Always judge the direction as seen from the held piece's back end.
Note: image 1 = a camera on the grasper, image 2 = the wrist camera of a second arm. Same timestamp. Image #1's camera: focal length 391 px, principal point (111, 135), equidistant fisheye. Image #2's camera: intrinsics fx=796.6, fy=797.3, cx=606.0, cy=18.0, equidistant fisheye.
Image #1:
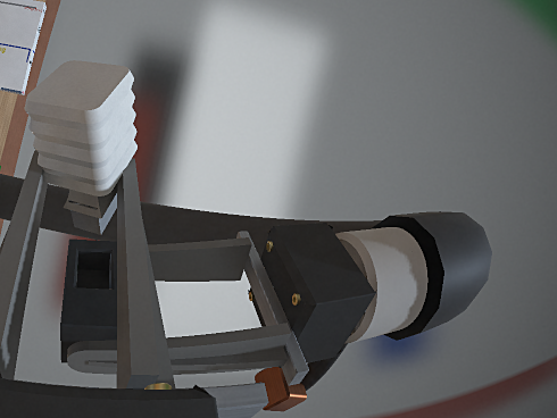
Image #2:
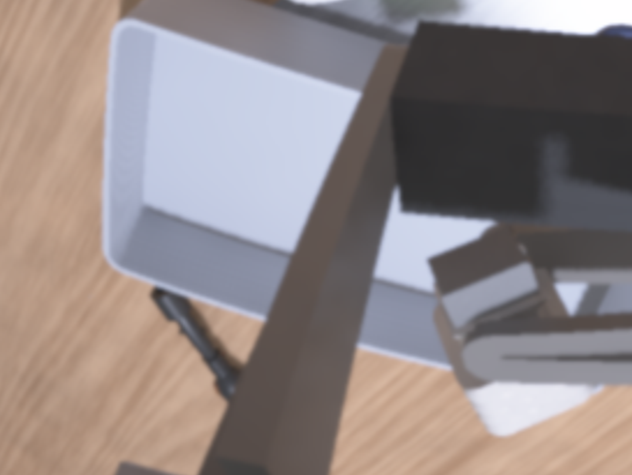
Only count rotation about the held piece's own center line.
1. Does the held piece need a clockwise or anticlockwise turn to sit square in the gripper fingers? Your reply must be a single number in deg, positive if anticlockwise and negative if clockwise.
+23.0

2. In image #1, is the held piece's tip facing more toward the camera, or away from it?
Away
